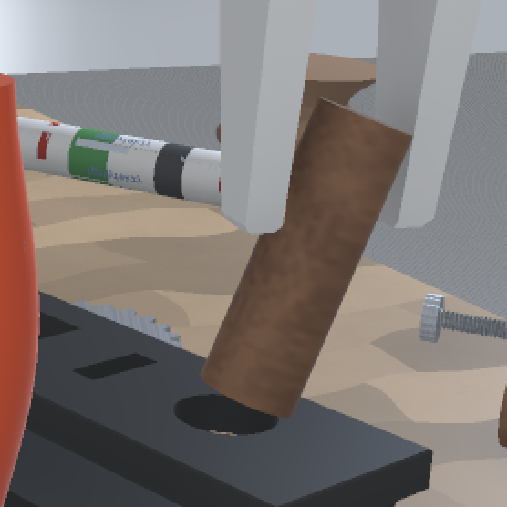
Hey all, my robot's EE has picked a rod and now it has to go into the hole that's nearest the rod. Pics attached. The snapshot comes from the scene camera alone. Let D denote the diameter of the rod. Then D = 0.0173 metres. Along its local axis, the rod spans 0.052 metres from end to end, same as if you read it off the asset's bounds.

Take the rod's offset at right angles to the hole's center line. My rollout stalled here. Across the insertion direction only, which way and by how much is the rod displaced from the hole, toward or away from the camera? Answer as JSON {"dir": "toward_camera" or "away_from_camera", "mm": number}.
{"dir": "away_from_camera", "mm": 2.2}
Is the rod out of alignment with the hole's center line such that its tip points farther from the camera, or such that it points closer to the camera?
Closer
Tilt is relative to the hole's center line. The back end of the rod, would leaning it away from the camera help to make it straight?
No
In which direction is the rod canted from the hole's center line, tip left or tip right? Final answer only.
Left
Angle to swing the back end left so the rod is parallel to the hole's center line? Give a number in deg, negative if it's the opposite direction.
18
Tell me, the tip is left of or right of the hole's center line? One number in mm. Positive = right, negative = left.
3.2
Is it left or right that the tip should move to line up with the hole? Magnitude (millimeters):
Left, 3.2 mm
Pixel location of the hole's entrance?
[225, 413]
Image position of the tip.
[246, 394]
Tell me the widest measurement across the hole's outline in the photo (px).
106 px
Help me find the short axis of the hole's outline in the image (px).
39 px
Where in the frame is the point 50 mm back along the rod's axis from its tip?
[360, 129]
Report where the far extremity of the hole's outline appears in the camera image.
[227, 395]
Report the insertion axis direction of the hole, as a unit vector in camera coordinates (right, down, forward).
[-0.06, 0.97, 0.22]
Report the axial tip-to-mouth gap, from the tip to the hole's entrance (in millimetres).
3.1 mm
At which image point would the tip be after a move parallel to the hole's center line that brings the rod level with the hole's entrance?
[244, 411]
